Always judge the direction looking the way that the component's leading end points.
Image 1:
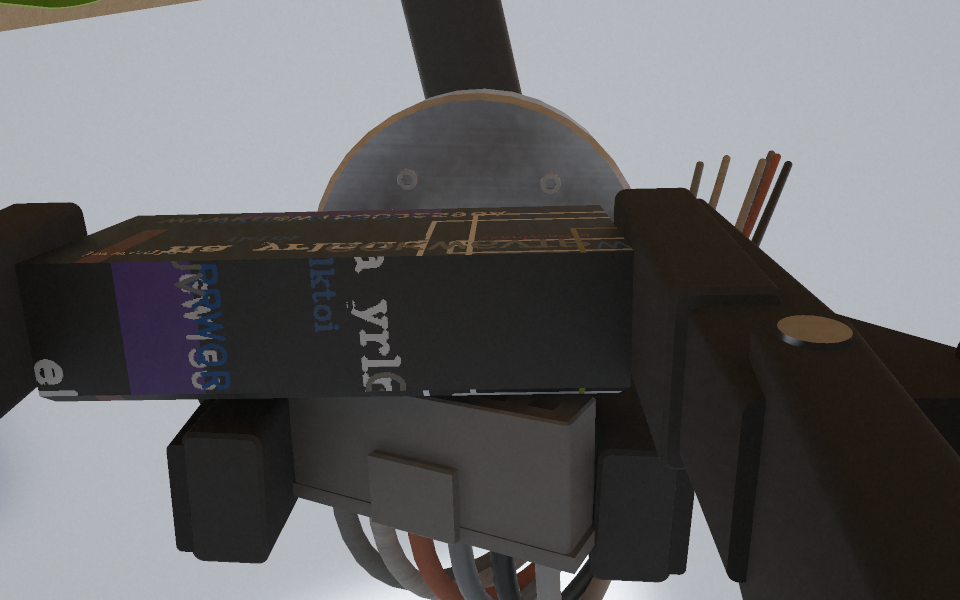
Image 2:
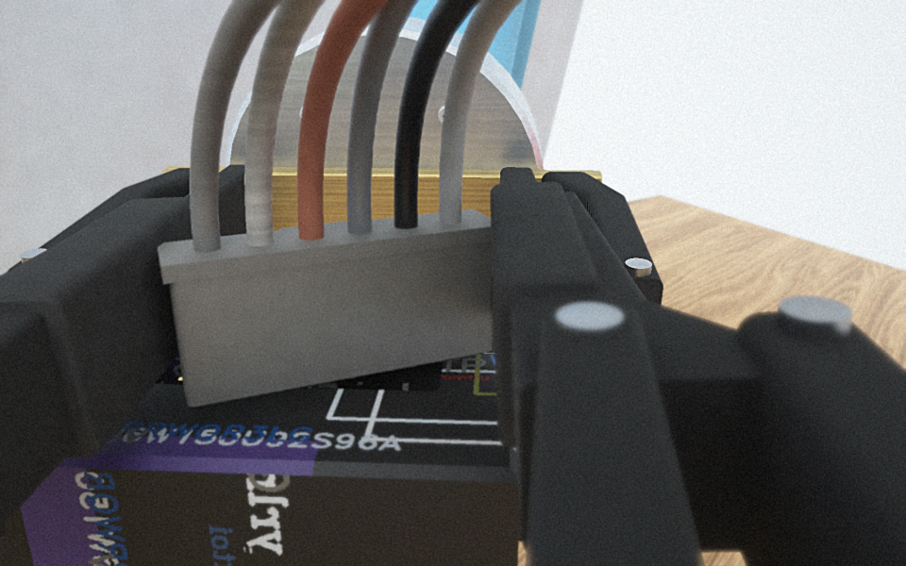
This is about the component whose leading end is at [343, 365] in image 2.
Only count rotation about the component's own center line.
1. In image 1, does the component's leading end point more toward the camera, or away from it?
toward

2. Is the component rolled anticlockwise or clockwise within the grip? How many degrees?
anticlockwise, 25 degrees

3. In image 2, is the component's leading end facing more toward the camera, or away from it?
away
